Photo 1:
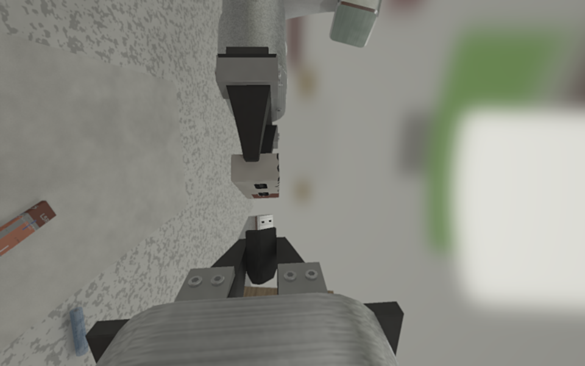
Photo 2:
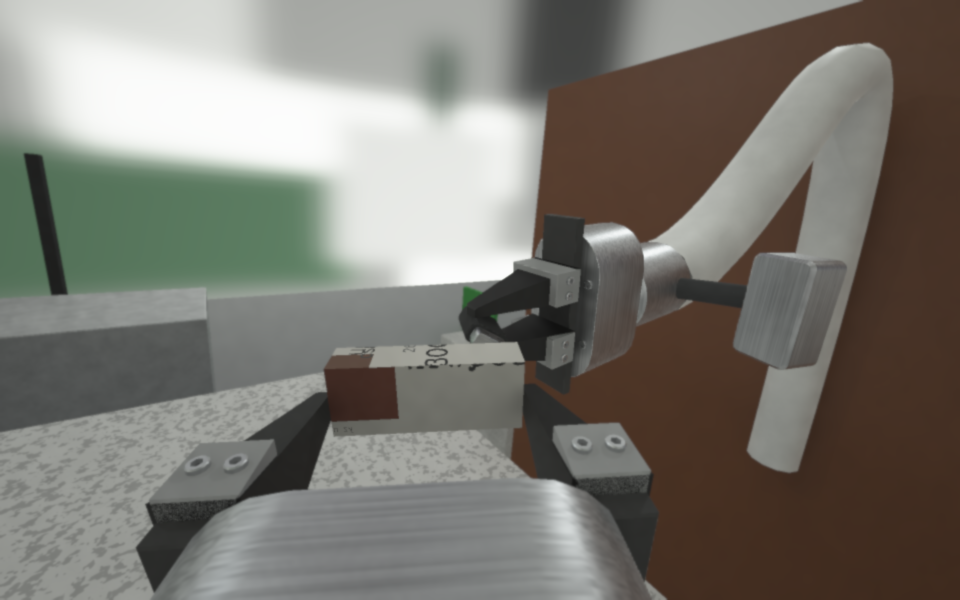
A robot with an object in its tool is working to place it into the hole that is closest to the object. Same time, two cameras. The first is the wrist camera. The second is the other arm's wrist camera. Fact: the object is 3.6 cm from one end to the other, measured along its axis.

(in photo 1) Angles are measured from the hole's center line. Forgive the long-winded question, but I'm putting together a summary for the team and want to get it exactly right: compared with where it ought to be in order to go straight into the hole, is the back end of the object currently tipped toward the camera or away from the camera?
Away
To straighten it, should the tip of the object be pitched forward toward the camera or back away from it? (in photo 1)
The tip should be pitched back away from the camera.
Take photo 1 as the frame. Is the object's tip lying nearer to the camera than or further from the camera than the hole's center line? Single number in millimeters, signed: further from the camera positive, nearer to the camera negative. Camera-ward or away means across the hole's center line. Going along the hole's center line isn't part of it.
-7.8
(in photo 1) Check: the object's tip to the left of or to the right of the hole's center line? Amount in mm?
0.4 mm left
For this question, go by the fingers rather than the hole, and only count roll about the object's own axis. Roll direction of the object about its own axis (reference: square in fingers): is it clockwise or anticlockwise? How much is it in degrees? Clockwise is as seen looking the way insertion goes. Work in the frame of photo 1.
32° anticlockwise
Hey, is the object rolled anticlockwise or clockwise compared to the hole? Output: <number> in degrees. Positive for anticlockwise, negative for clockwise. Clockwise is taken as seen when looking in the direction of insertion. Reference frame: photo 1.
32
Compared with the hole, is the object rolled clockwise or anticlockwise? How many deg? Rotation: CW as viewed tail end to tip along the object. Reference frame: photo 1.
32° anticlockwise
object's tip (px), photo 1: [260, 215]
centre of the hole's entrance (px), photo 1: [261, 186]
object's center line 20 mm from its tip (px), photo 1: [262, 250]
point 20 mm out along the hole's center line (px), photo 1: [261, 218]
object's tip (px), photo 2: [490, 347]
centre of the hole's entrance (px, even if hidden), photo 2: [475, 369]
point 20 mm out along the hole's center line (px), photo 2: [472, 346]
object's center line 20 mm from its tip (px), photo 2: [481, 328]
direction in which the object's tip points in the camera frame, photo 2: [0.19, 0.33, -0.93]
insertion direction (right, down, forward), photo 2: [0.07, 0.32, -0.94]
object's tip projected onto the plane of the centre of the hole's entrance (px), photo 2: [495, 368]
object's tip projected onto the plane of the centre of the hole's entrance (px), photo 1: [260, 183]
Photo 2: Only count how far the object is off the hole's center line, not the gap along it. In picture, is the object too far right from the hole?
Yes
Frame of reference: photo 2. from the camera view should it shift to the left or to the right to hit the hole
to the left
